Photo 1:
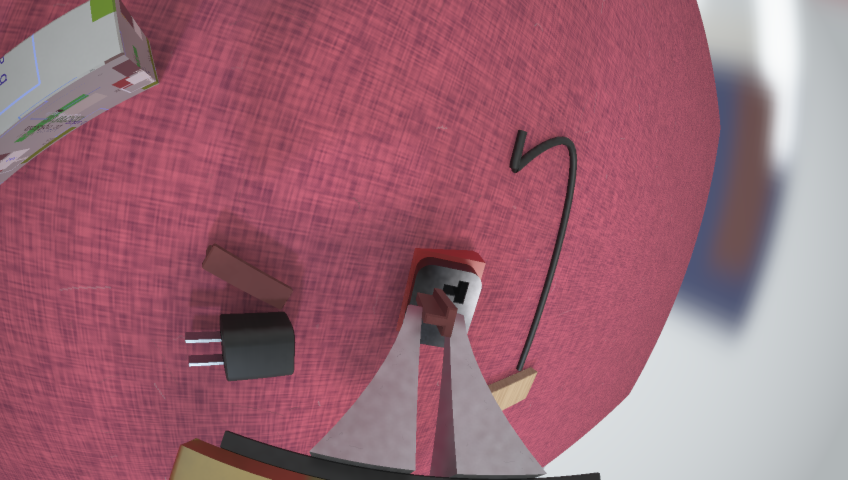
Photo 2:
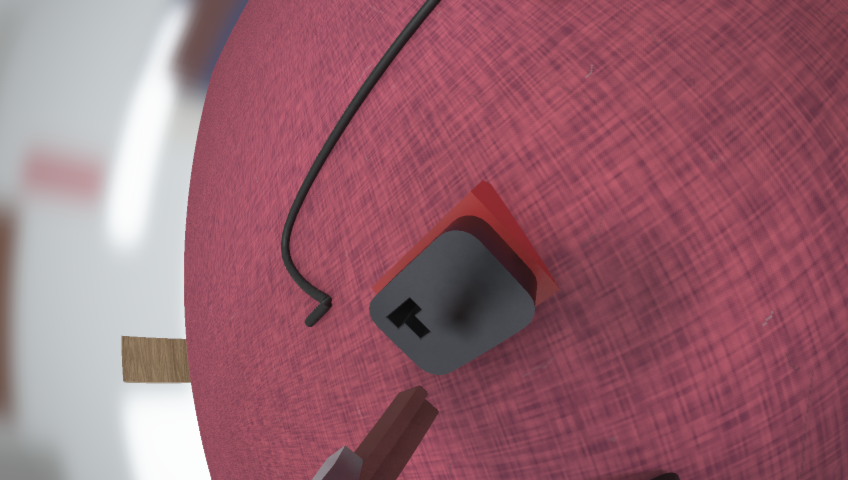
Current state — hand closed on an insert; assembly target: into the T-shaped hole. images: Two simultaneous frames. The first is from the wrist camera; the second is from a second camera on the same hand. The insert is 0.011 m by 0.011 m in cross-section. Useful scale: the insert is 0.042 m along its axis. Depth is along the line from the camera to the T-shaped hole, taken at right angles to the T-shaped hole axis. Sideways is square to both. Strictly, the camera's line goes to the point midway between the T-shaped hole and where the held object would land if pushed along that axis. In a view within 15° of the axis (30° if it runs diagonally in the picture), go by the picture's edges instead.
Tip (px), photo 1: (427, 297)
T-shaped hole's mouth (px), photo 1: (454, 291)
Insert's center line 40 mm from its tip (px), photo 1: (439, 319)
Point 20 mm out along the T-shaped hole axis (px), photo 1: (460, 306)
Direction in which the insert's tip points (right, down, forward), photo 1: [-0.09, -0.03, 1.00]
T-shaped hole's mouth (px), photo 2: (411, 322)
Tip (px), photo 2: (423, 399)
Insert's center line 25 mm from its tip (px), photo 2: (375, 469)
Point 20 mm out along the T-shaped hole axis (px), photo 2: (384, 360)
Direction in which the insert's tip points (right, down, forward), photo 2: [0.47, -0.45, 0.76]
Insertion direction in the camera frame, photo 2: [0.34, -0.33, 0.88]
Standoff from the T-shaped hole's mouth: 20 mm
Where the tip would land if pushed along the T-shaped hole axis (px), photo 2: (443, 358)
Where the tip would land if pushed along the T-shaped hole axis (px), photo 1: (425, 283)
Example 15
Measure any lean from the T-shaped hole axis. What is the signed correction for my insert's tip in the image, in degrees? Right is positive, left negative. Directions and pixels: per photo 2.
-4°
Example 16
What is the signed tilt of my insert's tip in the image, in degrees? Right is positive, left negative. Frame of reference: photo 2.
4°
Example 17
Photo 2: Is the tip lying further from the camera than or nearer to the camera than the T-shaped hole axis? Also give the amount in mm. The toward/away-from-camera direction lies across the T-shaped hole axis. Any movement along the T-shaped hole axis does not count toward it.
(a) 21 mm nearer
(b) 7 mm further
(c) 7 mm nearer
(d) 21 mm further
b
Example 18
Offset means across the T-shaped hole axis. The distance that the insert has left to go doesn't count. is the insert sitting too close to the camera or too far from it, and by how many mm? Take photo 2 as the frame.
too far from the camera, 7 mm
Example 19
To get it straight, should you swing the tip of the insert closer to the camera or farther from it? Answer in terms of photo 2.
farther
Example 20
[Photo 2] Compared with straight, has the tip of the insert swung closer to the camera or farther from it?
closer
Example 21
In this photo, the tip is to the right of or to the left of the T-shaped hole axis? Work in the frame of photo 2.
Right
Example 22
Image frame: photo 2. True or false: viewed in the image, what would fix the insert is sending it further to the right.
False
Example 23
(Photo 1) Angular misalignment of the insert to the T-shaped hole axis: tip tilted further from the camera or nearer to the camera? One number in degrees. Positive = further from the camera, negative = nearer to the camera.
11
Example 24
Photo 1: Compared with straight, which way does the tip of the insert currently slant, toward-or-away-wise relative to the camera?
Away from the camera
